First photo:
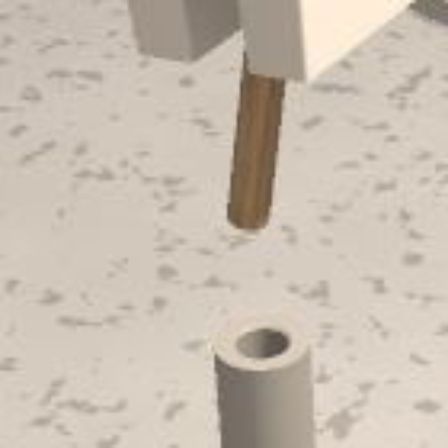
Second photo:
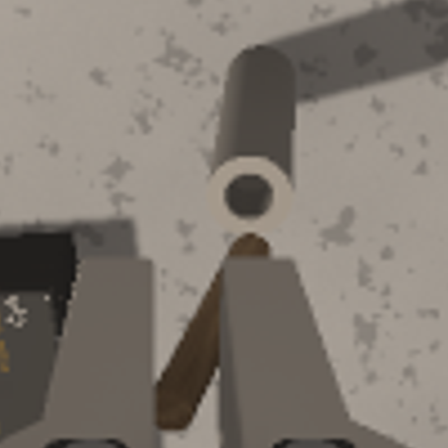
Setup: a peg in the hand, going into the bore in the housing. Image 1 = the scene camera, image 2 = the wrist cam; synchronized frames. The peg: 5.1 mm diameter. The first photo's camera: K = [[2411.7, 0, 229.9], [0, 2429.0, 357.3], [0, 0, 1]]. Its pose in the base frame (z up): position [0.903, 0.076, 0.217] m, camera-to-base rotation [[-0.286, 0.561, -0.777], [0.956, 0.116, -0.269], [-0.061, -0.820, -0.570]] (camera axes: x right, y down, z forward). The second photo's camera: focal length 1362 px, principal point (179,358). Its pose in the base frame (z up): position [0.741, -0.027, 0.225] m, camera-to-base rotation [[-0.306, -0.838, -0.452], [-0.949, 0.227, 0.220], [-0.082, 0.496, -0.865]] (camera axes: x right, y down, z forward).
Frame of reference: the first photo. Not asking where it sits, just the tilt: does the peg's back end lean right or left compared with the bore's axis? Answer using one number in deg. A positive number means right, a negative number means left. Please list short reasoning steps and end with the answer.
Tip at (248,217)
10 mm back along its center line: (255,148)
If it were straight, that would be at (243,143)
The difference has a component of 12.3 px right
At about 8.65 px/mm, that's 12.3 / 8.65 = 1.4 mm
Its back end leans asin(1.4 / 10) = 8° that way, so its tip points left
=> 8
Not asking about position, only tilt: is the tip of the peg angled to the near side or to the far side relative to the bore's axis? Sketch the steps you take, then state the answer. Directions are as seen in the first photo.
If it were straight, the peg would be seen about 59° from end-on
It's seen about 53° from end-on
Its back end leans 59 - 53 = 6° to the near side, so its tip points to the far side
=> Far side
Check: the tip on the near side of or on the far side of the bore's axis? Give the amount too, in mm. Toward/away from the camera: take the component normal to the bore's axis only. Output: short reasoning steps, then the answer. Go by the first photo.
The first photo: tip at (248,217), bore at (261,342)
The second photo: tip at (251,251), bore at (249,197)
Let g be the gap along the axis, d the offset away from the first photo's camera, and s the offset to the right in the first photo
s ≈ -0.7 mm
In the first photo it looks 14.7 mm out along the axis: 0.82 g + 0.57 d = 14.7
In the second photo it looks 0.8 mm across the axis (right is positive): 0.64 d - 0.77 s = 0.8
Solving: g = 17.6 mm, d = 0.4 mm
=> Far side, 0.4 mm
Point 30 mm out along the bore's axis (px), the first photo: (247,125)
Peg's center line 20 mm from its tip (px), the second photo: (214,323)
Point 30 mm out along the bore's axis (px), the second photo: (240,296)
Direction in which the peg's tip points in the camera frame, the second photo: [0.26, -0.48, 0.84]
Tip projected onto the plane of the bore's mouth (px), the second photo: (255,197)
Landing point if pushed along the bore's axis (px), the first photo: (256,340)
